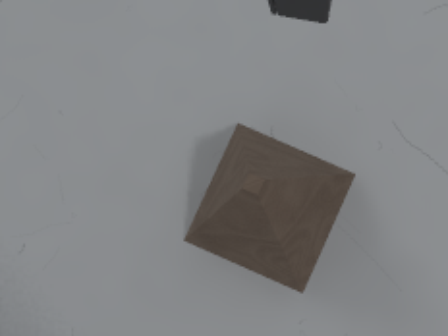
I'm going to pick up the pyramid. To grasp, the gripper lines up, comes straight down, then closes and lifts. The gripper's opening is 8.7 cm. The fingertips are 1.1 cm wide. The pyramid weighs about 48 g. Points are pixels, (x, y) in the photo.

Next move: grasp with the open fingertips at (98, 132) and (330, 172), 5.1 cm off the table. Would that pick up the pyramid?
Yes.
